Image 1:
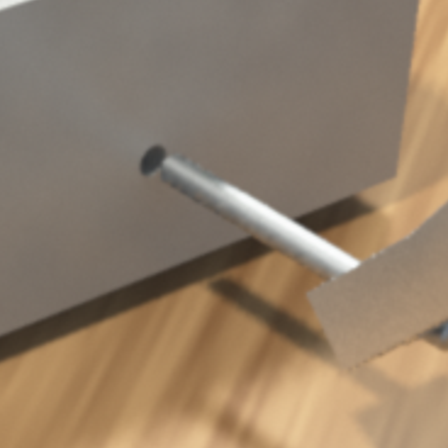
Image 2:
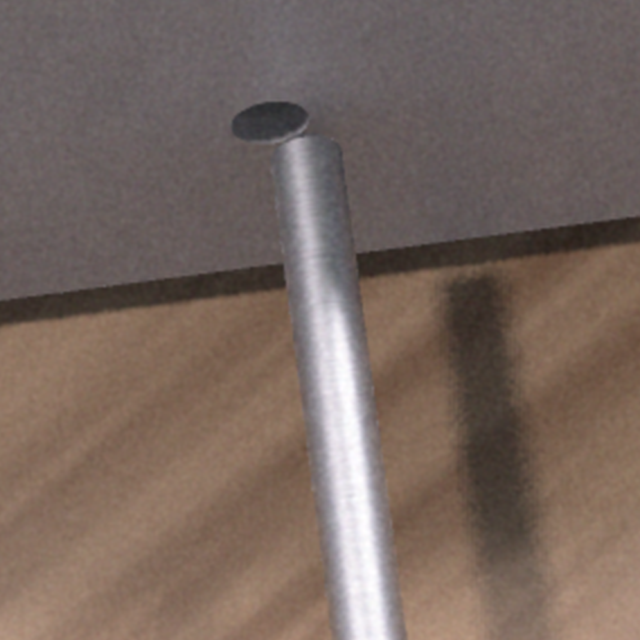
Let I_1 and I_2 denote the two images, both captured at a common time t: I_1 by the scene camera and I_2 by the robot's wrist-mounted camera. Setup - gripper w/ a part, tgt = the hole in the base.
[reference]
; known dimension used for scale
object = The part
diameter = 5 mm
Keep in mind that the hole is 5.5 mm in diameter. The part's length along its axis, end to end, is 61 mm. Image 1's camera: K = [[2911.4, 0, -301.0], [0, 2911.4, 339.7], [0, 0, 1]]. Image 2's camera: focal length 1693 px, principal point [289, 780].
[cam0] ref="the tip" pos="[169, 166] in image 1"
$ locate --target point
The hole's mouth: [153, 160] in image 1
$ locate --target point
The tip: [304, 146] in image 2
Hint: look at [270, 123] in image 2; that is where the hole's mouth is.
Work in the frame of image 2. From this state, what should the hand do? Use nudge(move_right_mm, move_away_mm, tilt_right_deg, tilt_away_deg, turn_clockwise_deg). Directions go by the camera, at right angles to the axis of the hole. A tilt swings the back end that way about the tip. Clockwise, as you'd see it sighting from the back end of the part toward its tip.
nudge(-2.2, -1.2, 0, 0, 0)
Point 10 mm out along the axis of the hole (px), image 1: [196, 186]
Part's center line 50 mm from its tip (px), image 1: [400, 305]
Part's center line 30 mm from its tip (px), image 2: [359, 562]
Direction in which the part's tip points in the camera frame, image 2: [-0.12, -0.98, 0.14]
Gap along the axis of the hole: 1.4 mm
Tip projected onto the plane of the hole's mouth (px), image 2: [302, 127]
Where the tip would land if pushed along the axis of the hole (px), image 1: [163, 162]
